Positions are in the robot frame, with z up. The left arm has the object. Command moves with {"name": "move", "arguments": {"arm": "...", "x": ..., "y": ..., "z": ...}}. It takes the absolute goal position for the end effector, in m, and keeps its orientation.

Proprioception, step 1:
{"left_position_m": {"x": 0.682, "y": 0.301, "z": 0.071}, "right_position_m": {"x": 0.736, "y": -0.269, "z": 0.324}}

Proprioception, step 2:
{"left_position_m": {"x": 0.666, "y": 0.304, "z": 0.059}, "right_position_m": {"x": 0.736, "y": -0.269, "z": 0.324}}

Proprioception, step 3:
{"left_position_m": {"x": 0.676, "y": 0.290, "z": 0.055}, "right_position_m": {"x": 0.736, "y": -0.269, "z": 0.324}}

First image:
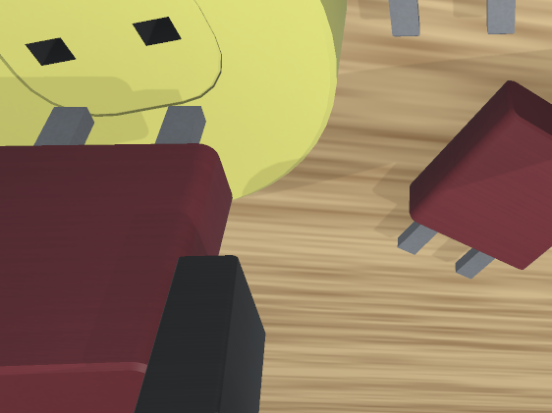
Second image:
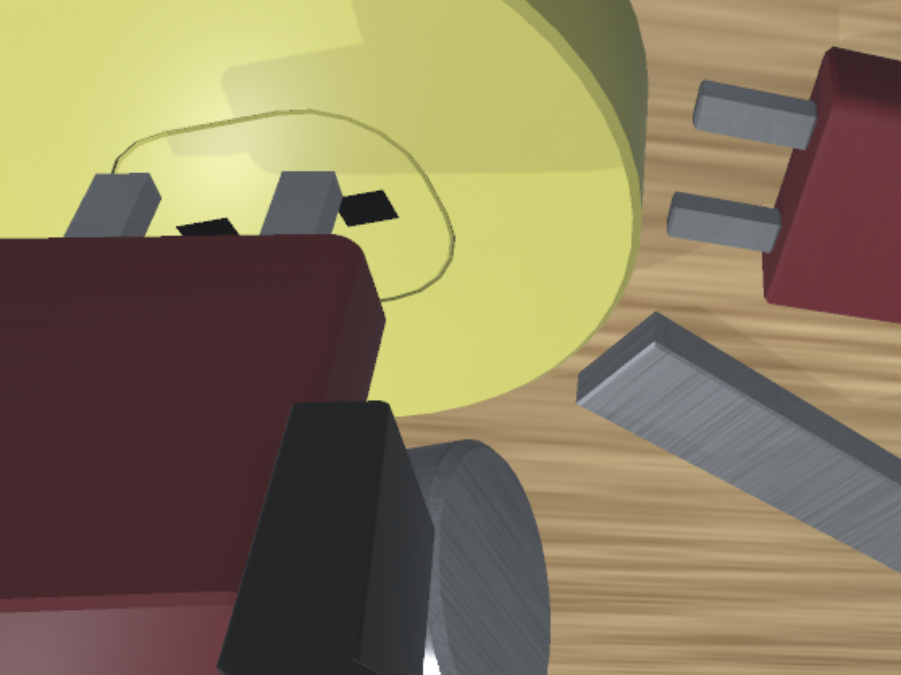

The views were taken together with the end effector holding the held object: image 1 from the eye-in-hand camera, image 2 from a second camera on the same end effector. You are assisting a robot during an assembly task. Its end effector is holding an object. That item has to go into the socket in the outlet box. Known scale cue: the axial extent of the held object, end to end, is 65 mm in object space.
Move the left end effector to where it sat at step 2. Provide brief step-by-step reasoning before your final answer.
Now at {"x": 0.676, "y": 0.290, "z": 0.055}
Move by {"x": -0.010, "y": 0.014, "z": 0.004}
x: 0.676 - 0.010 = 0.666
y: 0.290 + 0.014 = 0.304
z: 0.055 + 0.004 = 0.059
So: {"name": "move", "arguments": {"arm": "left", "x": 0.666, "y": 0.304, "z": 0.059}}

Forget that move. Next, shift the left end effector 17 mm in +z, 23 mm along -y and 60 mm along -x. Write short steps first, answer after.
Now at {"x": 0.676, "y": 0.290, "z": 0.055}
Move by {"x": -0.060, "y": -0.023, "z": 0.017}
x: 0.676 - 0.060 = 0.616
y: 0.290 - 0.023 = 0.267
z: 0.055 + 0.017 = 0.072
So: {"name": "move", "arguments": {"arm": "left", "x": 0.616, "y": 0.267, "z": 0.072}}
